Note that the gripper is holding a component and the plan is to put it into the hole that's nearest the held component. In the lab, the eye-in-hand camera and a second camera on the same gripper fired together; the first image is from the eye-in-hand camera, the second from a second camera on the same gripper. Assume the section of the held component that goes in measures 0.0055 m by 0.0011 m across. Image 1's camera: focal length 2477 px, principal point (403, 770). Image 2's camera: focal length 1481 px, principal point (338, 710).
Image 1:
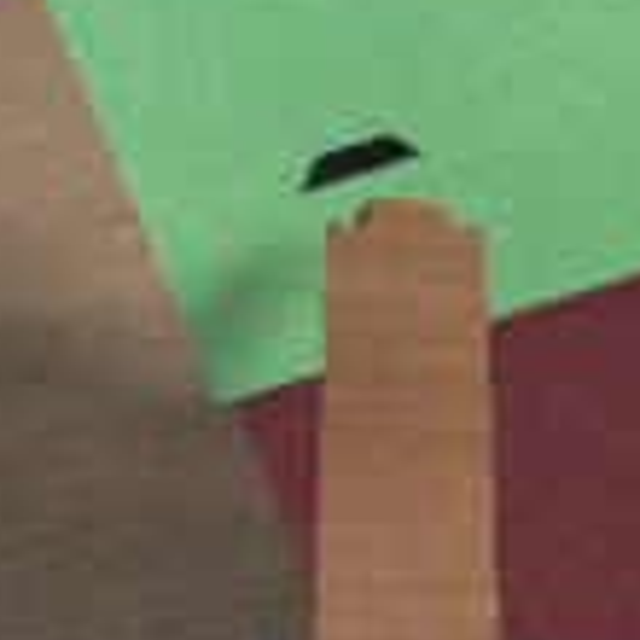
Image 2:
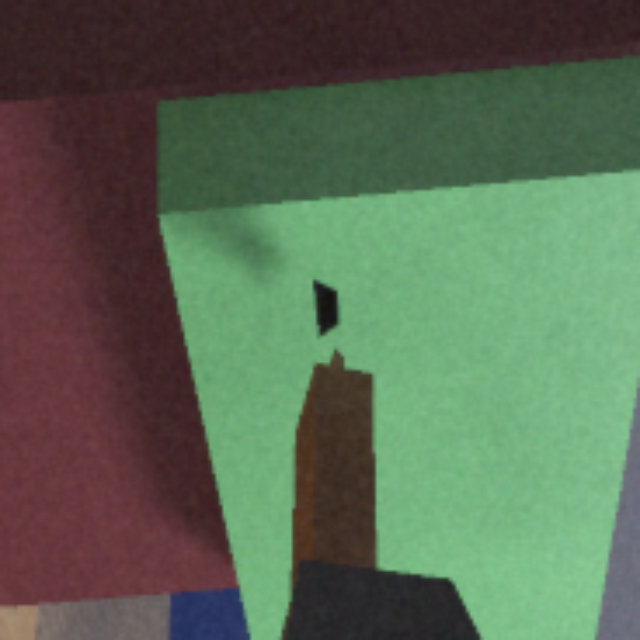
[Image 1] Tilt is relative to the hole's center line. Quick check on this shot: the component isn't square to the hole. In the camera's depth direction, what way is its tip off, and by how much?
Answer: Toward the camera, 4°
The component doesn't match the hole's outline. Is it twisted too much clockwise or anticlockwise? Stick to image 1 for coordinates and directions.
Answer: clockwise
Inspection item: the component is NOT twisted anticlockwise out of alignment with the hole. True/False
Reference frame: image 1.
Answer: True
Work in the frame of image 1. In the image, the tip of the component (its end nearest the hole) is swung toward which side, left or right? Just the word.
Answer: right
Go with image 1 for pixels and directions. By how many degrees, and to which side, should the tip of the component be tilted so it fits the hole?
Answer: 9° to the left
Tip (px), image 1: (403, 206)
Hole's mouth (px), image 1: (357, 159)
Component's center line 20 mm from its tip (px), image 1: (403, 465)
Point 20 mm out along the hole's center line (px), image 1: (407, 376)
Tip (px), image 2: (333, 370)
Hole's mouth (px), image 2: (327, 308)
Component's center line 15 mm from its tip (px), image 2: (332, 483)
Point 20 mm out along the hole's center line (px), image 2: (340, 479)
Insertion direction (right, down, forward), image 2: [-0.06, -0.87, 0.49]
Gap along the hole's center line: 0.58 cm
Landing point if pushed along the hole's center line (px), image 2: (329, 323)
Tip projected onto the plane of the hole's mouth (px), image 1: (389, 147)
